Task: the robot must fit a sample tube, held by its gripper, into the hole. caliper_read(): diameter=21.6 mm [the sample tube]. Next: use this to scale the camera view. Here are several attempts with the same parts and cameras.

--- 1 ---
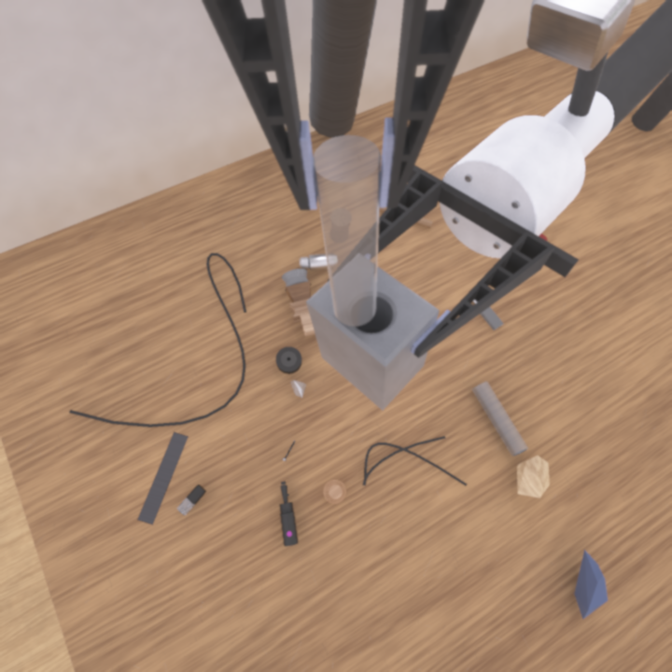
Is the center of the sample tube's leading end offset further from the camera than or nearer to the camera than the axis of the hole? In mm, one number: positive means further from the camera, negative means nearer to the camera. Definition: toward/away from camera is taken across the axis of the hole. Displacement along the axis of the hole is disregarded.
-1.2
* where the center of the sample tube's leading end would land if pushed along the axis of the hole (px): (355,315)
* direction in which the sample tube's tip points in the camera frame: [0.07, 0.46, 0.89]

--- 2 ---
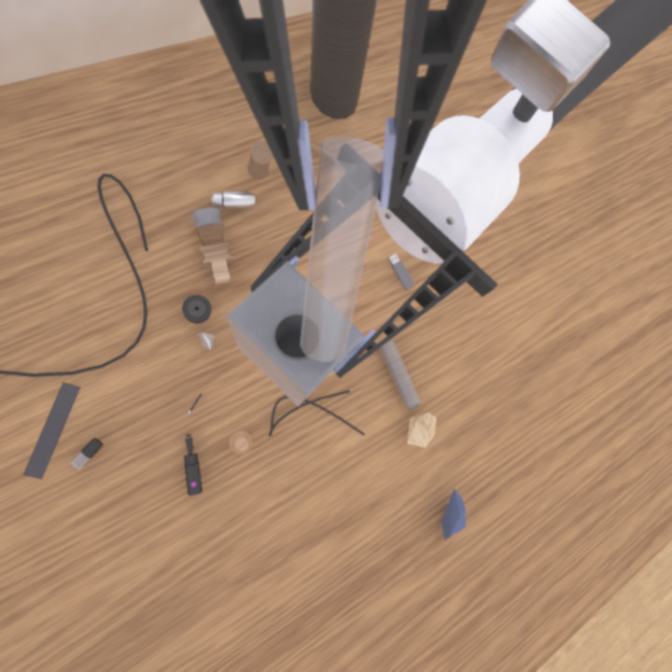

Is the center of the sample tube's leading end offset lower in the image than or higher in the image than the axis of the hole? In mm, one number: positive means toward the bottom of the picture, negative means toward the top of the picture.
7.6
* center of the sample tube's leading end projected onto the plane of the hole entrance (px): (320,350)
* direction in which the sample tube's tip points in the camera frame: [-0.13, 0.70, 0.70]

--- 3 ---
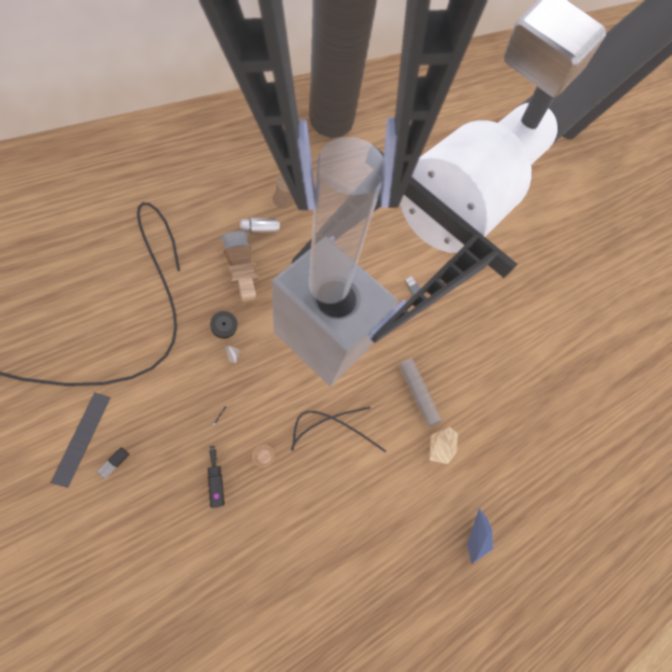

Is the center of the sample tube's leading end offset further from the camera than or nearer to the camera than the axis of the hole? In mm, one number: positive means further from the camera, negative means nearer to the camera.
0.7
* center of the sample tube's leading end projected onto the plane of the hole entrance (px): (327,293)
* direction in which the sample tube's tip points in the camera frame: [-0.09, 0.29, 0.95]

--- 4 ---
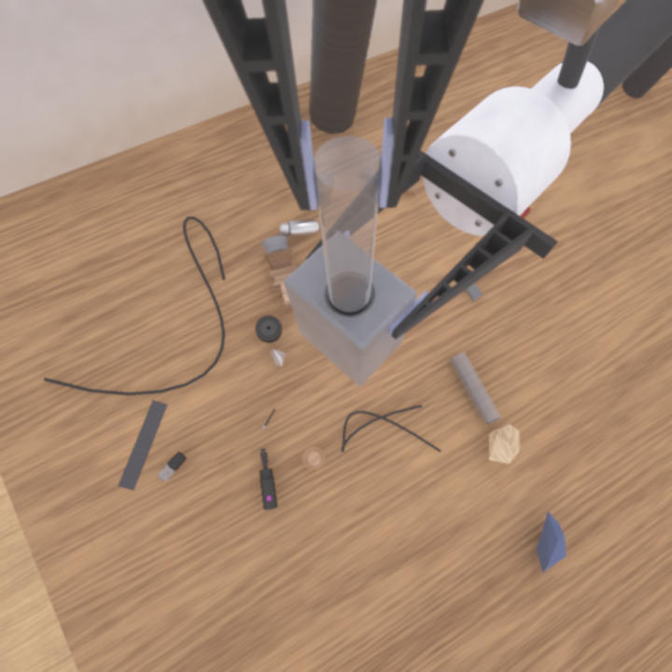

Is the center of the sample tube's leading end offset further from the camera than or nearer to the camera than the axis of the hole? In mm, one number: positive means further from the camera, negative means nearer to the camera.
0.0
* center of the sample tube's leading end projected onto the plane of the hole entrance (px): (349,293)
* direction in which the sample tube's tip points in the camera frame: [0.04, 0.35, 0.94]

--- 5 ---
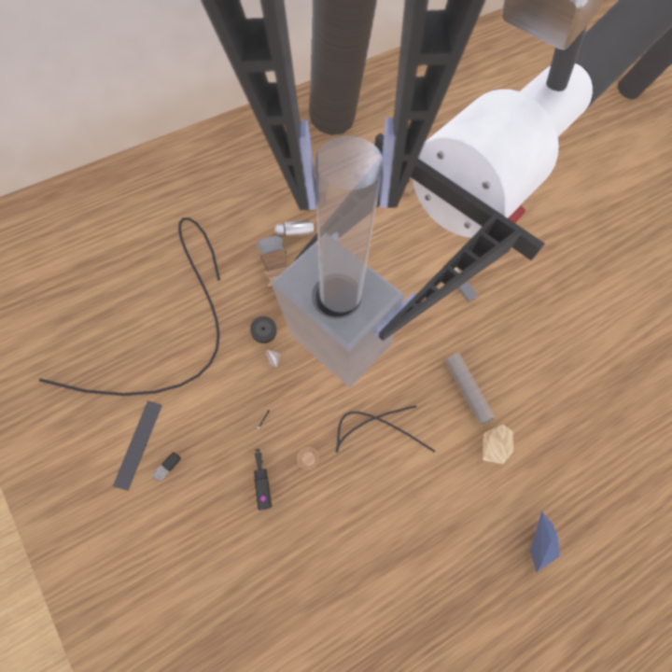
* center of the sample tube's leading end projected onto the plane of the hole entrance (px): (340,295)
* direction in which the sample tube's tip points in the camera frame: [-0.02, 0.35, 0.94]

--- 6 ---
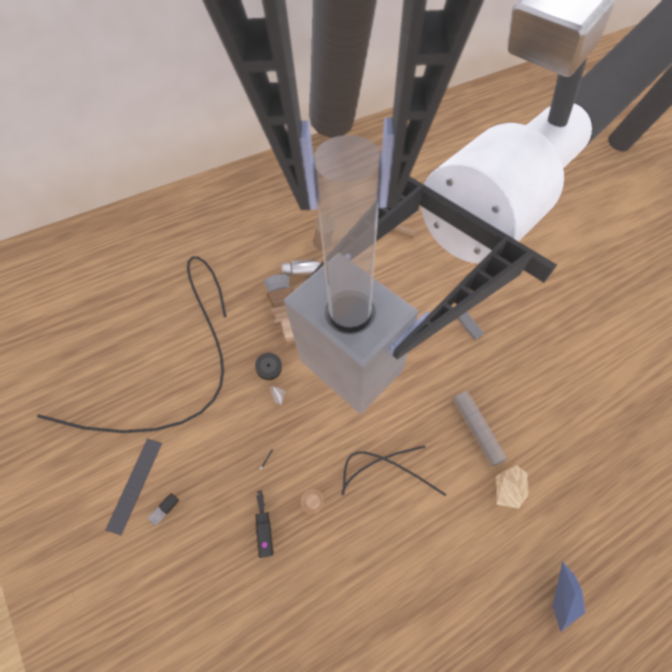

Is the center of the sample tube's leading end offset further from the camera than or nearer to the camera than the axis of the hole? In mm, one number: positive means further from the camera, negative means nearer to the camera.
0.2
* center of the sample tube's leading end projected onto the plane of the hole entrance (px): (350,311)
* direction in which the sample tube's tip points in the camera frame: [0.04, 0.46, 0.89]
